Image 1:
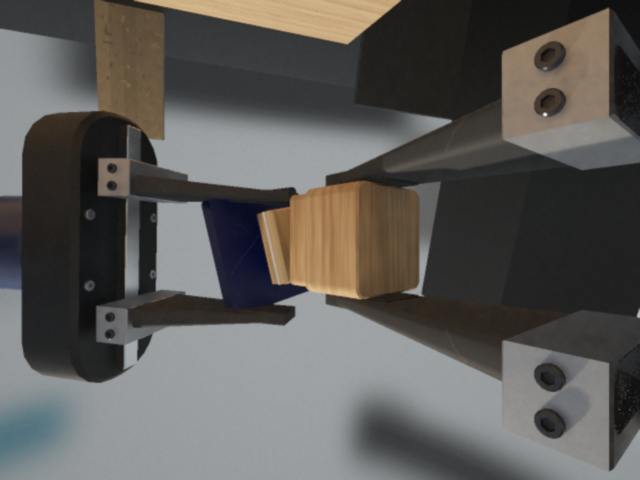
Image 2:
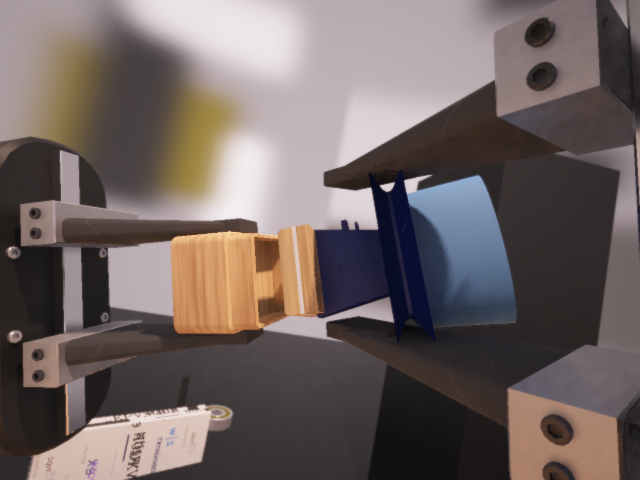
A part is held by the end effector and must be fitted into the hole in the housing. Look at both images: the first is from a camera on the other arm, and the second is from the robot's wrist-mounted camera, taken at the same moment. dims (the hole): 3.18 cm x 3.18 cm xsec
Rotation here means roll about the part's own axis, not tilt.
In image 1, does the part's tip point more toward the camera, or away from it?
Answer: Toward

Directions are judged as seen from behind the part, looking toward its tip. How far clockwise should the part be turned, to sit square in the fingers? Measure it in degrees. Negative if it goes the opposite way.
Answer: -12

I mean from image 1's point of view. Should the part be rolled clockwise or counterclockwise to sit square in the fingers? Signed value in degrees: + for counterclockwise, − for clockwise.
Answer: -12
